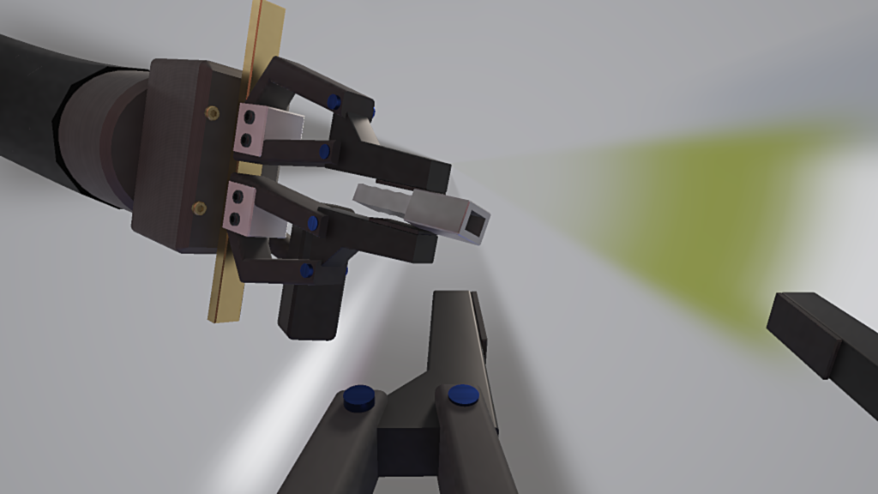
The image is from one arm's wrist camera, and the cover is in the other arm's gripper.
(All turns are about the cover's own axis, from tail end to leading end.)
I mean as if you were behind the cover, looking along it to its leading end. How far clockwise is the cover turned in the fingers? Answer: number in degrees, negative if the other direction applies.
-14
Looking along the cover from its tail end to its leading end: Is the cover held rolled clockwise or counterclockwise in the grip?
counterclockwise
